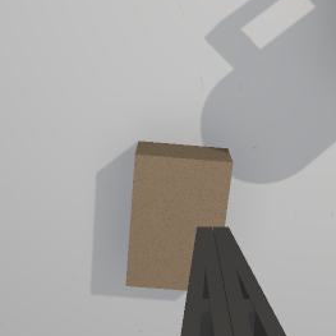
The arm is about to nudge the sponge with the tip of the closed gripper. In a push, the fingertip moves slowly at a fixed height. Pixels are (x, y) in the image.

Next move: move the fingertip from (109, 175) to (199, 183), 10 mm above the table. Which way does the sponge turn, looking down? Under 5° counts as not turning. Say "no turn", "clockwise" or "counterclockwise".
clockwise
